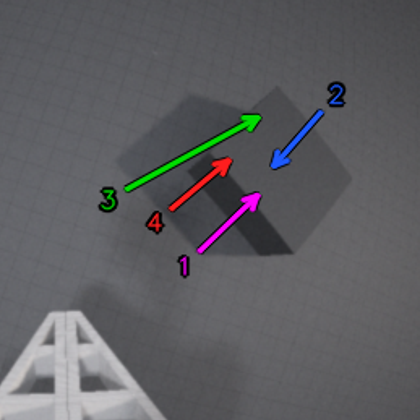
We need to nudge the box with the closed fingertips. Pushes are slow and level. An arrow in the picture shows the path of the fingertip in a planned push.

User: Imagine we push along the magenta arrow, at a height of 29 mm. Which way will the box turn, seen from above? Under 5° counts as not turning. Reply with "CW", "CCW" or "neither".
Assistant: neither
